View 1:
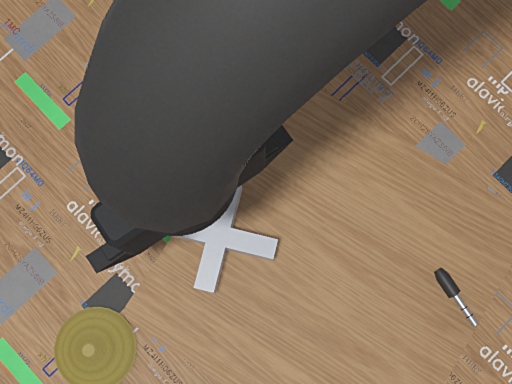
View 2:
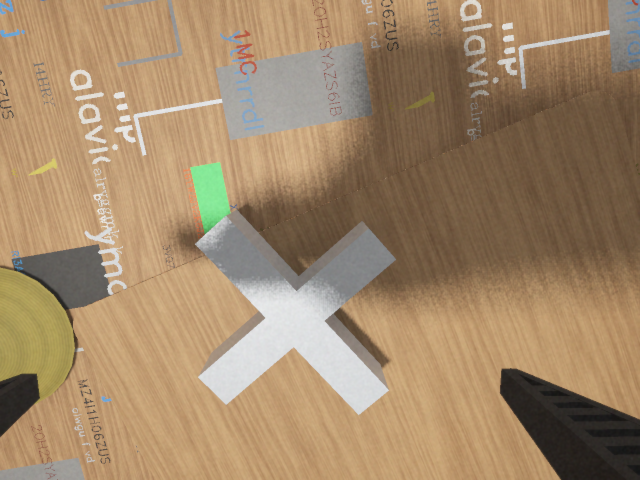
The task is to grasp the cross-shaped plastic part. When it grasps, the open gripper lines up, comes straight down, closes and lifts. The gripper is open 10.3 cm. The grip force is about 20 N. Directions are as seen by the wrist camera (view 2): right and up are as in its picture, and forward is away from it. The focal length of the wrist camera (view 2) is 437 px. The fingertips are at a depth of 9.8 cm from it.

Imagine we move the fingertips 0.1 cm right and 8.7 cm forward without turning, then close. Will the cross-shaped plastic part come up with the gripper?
Yes.

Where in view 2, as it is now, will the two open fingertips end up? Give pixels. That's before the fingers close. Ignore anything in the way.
(173, 317) and (417, 315)

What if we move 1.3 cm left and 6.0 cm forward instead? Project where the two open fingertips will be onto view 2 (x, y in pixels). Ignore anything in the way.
(109, 329) and (396, 326)

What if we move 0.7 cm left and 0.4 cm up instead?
(5, 366) and (468, 361)

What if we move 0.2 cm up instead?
(38, 374) and (500, 369)

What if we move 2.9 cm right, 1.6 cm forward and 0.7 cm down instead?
(192, 391) and (586, 387)

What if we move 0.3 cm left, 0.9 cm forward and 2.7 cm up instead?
(52, 263) and (474, 260)
